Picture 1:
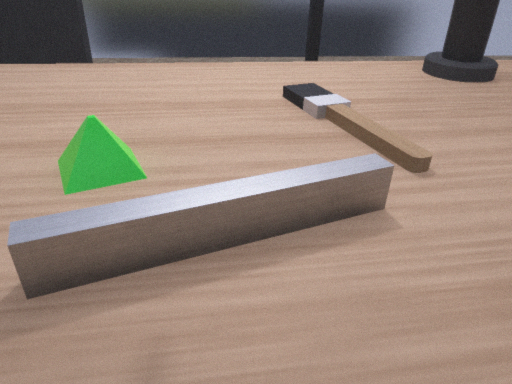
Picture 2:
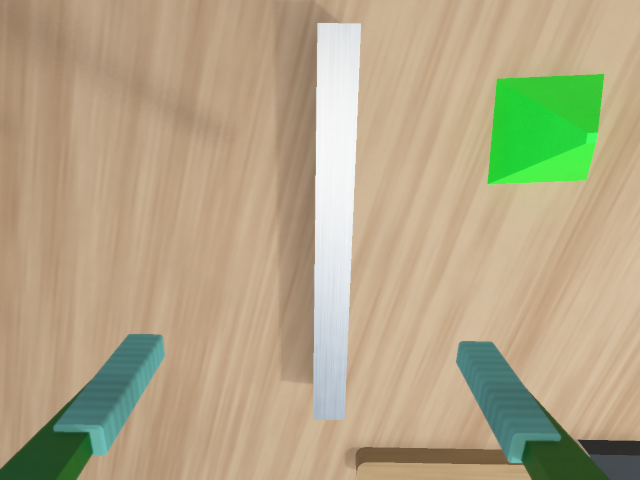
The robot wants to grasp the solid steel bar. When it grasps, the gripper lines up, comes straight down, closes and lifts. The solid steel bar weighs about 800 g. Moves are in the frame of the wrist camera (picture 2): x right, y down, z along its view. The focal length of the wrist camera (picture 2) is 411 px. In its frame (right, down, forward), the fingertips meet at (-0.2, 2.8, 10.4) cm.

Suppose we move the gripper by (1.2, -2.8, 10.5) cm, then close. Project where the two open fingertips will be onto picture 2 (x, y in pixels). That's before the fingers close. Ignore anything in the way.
(267, 236) and (412, 240)

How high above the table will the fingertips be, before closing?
1.5 cm

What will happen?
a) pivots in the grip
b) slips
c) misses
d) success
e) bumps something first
d
